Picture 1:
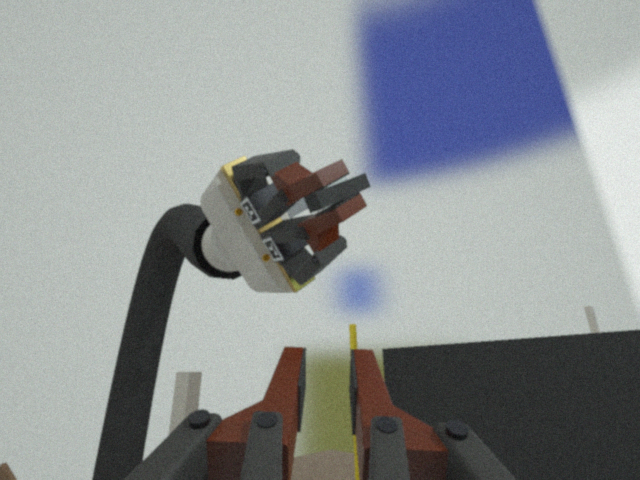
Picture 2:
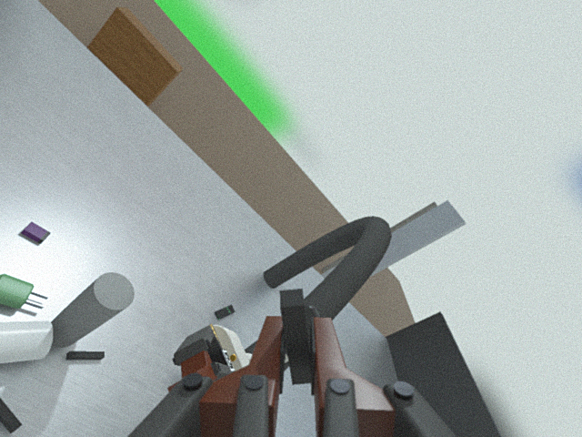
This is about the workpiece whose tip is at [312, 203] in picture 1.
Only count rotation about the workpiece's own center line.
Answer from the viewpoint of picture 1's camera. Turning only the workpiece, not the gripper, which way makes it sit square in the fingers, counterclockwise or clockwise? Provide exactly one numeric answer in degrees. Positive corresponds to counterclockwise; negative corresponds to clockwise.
4.2
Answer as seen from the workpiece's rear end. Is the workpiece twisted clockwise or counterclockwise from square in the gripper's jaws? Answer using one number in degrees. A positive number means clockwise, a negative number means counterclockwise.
-4.2
